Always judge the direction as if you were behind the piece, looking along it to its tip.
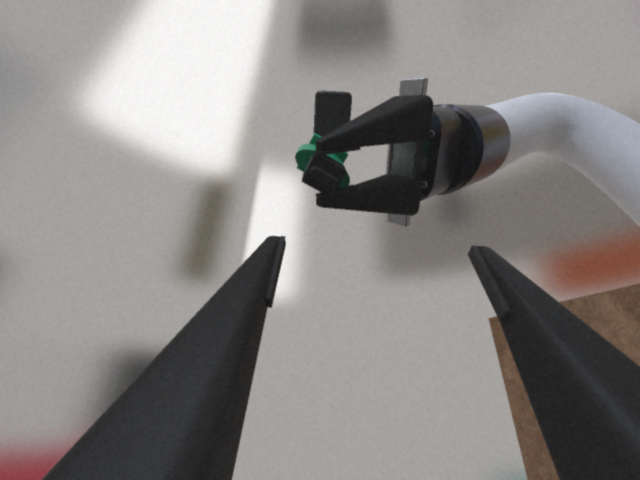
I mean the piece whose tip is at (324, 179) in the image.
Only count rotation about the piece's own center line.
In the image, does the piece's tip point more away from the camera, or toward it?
toward
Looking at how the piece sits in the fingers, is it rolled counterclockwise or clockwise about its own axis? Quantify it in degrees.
counterclockwise, 29.4 deg
